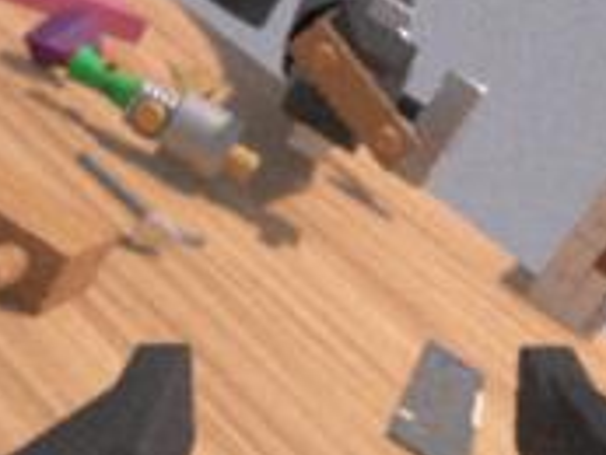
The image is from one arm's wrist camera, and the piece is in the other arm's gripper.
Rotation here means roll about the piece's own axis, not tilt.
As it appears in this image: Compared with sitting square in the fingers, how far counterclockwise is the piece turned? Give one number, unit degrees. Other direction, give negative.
-19

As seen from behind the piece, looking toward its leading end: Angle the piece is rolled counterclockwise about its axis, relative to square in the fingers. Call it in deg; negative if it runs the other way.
19

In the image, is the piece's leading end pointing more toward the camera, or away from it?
toward
